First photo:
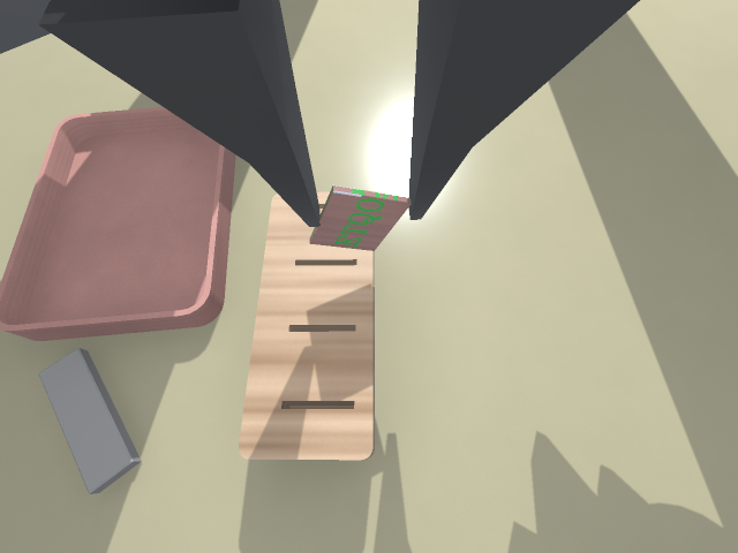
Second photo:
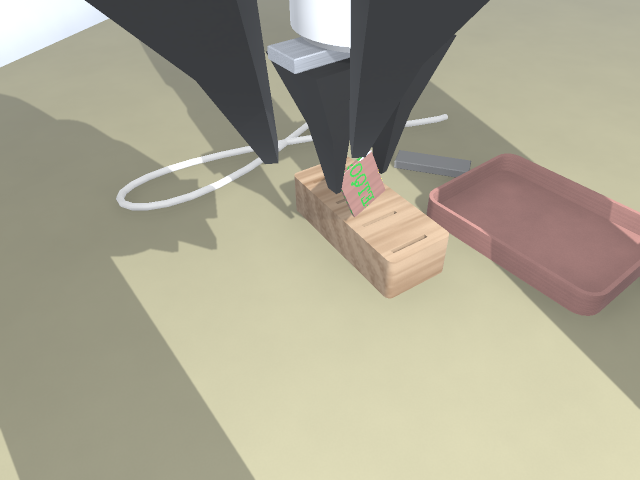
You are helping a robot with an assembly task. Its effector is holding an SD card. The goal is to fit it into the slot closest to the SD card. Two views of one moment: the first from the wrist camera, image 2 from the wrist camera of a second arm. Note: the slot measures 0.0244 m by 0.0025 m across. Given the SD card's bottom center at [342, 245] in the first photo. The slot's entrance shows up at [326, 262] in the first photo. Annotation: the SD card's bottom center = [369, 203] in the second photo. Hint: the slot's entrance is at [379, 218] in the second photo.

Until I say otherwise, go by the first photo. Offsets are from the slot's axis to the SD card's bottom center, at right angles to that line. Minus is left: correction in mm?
-7.5 mm
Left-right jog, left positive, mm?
7.5 mm
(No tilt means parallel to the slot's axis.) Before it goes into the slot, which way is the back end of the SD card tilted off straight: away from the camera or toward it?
The back end is tilted 6° toward the camera.
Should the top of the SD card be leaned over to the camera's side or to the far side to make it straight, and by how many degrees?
To the far side, 6 degrees.
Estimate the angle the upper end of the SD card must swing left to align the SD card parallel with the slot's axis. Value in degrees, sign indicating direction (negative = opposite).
21
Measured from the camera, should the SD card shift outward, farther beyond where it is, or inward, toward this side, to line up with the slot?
Outward
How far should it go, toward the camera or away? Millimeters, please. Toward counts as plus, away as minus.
-2.3 mm
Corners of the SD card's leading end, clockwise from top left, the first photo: [309, 238], [373, 246], [374, 251], [309, 244]
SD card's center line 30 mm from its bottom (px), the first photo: [371, 198]
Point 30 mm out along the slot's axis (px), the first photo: [314, 220]
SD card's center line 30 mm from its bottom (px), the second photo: [354, 166]
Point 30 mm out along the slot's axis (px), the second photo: [382, 175]
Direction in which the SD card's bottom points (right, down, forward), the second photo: [0.33, 0.59, 0.73]
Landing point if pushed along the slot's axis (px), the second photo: [368, 223]
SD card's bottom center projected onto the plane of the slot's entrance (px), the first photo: [346, 263]
